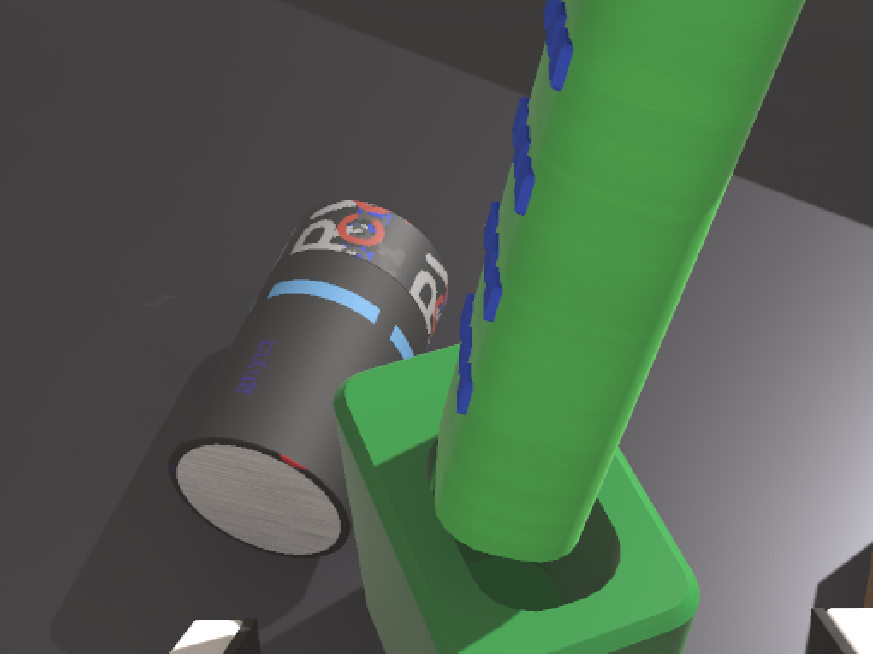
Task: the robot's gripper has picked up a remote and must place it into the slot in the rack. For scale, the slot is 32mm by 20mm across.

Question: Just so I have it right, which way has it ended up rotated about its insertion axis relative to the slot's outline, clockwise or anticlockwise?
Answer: Clockwise
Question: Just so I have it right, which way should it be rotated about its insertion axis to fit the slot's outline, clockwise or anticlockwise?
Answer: Anticlockwise
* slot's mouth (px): [520, 506]
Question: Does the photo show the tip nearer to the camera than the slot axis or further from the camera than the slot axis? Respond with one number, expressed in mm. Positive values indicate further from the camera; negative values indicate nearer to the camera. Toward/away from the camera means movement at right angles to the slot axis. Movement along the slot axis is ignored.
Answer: 1
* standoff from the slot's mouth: 5 mm
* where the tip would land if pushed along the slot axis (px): [505, 501]
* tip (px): [506, 479]
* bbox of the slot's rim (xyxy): [425, 413, 620, 610]
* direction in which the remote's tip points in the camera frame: [-0.26, 0.69, 0.67]
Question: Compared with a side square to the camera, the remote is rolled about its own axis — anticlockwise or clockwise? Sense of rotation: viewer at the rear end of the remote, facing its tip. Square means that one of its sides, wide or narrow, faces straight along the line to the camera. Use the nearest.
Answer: anticlockwise
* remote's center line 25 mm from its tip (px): [564, 310]
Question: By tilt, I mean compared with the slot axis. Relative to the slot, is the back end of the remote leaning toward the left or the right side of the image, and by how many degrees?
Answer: Toward the right side, 13.6 degrees
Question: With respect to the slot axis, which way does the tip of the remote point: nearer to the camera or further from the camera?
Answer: nearer
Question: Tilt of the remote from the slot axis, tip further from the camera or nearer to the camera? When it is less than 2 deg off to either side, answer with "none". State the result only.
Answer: nearer
